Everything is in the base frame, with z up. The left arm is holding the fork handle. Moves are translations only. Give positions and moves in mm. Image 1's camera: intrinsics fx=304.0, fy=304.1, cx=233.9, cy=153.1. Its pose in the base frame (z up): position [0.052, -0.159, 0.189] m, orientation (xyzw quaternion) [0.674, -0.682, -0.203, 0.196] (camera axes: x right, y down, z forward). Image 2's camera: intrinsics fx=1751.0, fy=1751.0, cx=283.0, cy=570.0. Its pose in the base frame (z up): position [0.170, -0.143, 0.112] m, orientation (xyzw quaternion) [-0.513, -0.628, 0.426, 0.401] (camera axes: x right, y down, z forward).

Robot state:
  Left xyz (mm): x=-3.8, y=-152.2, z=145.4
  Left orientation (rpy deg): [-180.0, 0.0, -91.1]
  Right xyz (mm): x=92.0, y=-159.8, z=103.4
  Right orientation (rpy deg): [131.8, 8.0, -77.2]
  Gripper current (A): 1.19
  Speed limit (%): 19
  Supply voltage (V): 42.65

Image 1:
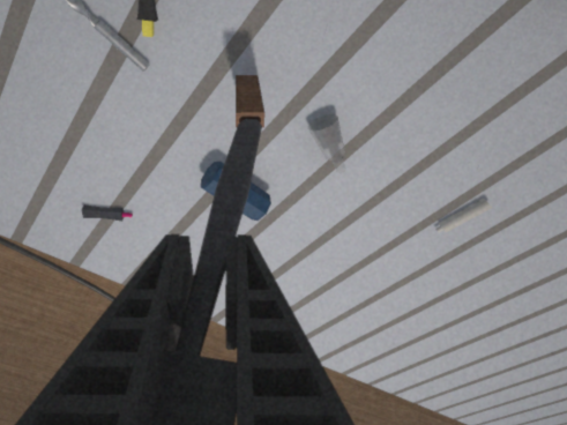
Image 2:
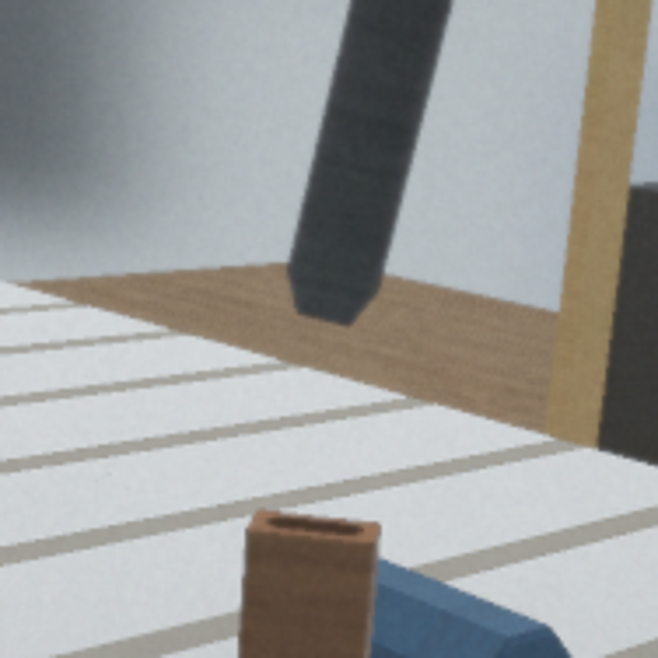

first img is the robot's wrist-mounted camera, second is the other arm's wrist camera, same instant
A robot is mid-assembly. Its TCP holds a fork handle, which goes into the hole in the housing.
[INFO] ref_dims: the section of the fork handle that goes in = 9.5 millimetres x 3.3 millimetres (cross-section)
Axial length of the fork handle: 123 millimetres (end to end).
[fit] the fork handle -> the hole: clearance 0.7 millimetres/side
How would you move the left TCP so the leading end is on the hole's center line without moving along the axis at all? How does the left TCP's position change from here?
x=-12.1, y=-0.7, z=0.0
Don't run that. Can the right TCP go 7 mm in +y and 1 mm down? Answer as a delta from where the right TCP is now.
x=0.0, y=7.0, z=-1.0
